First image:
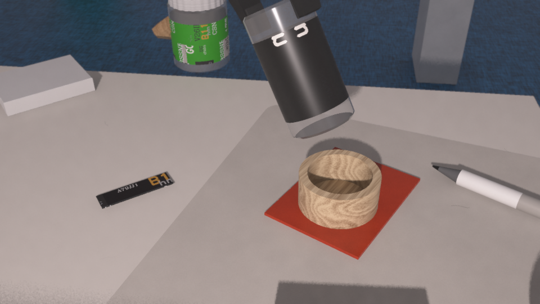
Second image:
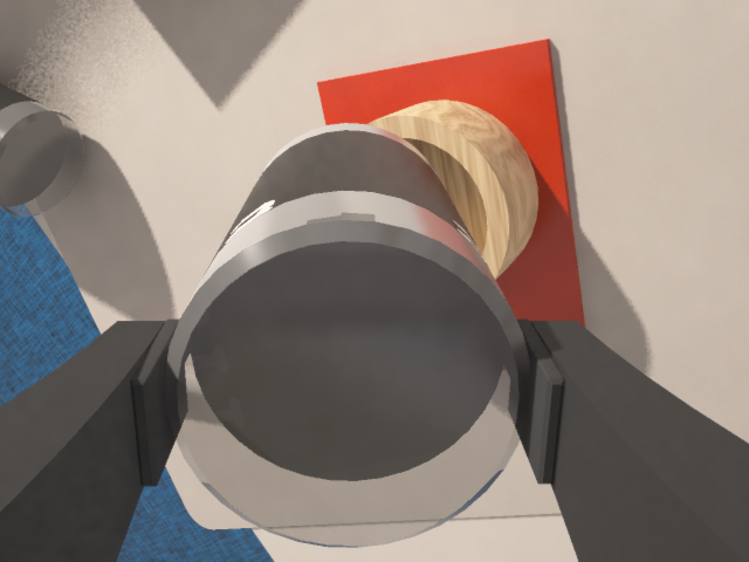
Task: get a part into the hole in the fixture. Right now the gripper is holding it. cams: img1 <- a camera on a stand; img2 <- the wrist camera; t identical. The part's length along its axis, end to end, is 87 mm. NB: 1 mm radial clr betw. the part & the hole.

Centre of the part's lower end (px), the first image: x=323, y=125
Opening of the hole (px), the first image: x=339, y=173
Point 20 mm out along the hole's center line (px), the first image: x=341, y=151
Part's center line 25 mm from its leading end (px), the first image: x=310, y=92
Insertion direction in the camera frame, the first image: [0.01, 0.81, 0.58]
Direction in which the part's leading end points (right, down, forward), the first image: [0.39, 0.89, 0.23]
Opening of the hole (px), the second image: x=409, y=219
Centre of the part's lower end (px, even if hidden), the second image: x=349, y=221
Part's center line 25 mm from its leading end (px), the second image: x=349, y=253
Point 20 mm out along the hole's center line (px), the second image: x=378, y=240
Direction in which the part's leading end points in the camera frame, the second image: [-0.02, -0.32, 0.95]
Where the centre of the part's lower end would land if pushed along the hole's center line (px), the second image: x=428, y=174
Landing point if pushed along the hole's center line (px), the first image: x=320, y=177

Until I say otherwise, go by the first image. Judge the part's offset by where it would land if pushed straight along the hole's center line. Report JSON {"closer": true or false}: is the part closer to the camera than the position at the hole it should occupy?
{"closer": true}

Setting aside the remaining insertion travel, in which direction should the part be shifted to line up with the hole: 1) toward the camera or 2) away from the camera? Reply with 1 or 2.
2

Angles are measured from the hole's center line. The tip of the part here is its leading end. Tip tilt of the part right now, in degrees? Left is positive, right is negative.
-25°

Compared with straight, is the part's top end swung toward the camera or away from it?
The top end is swung away from the camera.

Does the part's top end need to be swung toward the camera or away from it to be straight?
The top end needs to be swung toward the camera.

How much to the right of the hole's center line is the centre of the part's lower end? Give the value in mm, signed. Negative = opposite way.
-13.8

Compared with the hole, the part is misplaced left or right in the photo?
Left

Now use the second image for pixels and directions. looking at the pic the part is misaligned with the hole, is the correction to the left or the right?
to the left
